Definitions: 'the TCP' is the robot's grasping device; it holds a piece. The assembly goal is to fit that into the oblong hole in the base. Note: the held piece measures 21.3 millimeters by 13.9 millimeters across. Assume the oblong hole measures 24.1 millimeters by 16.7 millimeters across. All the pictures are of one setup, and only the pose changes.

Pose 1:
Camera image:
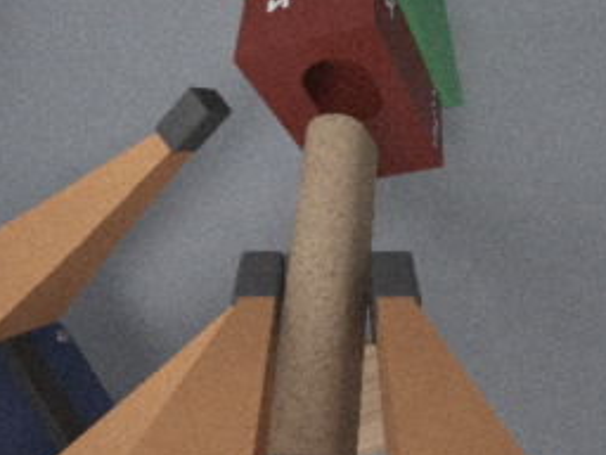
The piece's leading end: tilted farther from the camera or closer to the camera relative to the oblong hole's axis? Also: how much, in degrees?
2° closer
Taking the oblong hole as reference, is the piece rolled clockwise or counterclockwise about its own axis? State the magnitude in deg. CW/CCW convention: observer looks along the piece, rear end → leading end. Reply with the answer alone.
0°
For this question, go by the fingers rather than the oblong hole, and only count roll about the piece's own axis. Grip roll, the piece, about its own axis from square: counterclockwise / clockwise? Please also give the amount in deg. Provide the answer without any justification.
23° counterclockwise
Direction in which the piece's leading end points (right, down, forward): [0.10, -0.86, 0.50]

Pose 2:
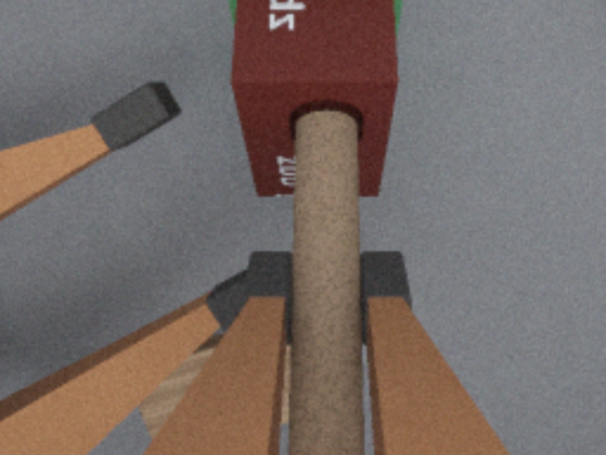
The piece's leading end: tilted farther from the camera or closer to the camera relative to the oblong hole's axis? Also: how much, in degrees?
0°
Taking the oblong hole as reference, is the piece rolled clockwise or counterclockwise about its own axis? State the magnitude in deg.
0°
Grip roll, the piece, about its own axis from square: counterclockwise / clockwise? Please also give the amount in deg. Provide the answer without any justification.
0°
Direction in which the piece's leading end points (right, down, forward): [0.00, -0.90, 0.43]

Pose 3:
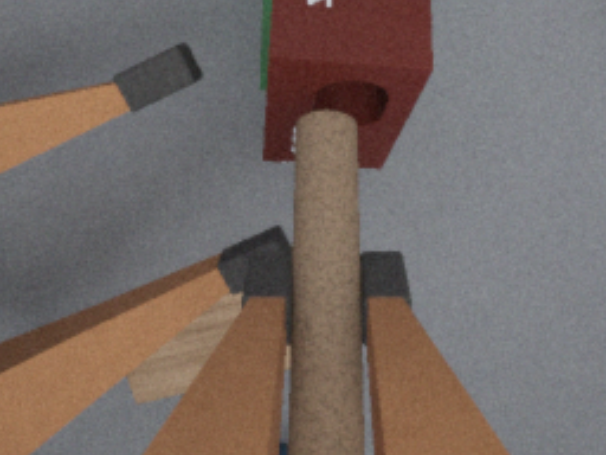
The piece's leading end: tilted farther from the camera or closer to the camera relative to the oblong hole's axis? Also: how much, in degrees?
5° farther
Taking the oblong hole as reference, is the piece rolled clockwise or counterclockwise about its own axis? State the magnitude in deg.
7° counterclockwise
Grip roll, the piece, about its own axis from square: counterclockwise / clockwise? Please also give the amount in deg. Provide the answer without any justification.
0°
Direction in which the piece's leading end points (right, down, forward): [0.00, -0.90, 0.43]

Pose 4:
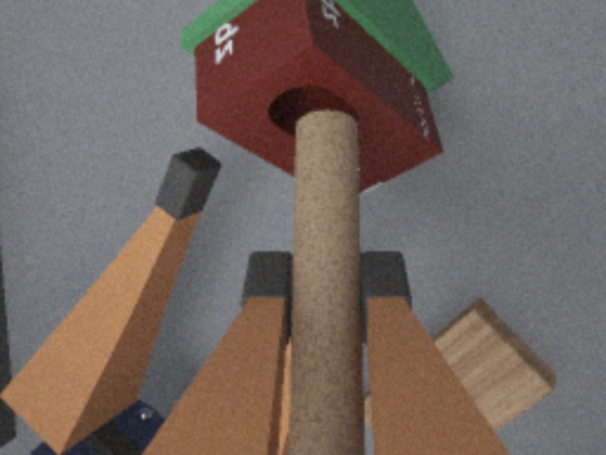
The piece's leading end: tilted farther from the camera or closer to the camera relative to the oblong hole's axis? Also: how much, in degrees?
7° closer
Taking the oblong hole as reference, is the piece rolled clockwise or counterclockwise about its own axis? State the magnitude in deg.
39° clockwise
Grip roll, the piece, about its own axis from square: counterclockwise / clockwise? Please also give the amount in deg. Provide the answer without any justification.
2° clockwise
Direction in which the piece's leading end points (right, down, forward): [0.00, -0.90, 0.43]

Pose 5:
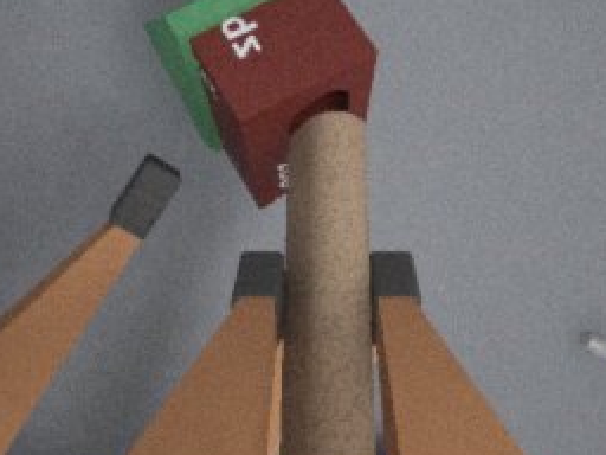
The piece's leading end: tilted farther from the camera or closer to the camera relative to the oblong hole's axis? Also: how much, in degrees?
14° farther
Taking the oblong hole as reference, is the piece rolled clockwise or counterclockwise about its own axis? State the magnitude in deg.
32° clockwise
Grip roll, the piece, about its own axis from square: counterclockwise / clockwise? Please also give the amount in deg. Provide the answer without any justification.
32° clockwise
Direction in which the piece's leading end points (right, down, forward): [0.00, -0.90, 0.43]

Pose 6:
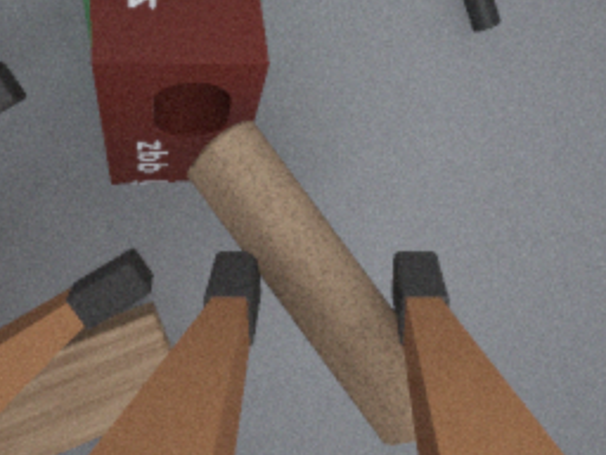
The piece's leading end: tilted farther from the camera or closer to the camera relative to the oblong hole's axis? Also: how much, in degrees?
13° closer
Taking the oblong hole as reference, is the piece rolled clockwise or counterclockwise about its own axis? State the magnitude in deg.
16° clockwise
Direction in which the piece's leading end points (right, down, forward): [-0.60, -0.80, 0.05]

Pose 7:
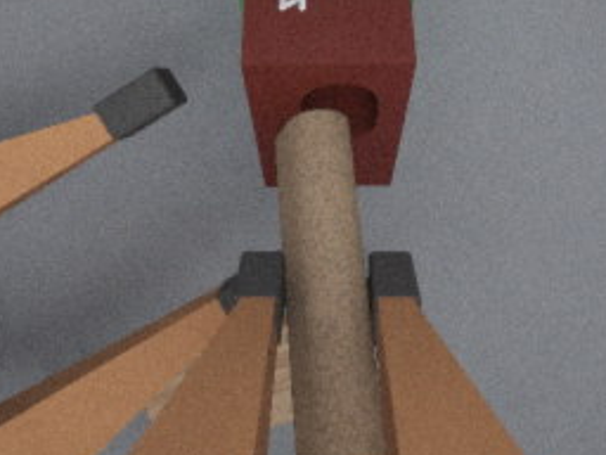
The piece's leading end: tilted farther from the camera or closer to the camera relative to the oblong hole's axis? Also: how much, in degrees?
2° closer
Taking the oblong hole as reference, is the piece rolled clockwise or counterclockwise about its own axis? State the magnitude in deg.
24° clockwise
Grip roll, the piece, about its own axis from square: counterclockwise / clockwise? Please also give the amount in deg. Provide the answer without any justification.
24° clockwise
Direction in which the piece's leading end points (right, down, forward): [-0.09, -0.92, 0.38]
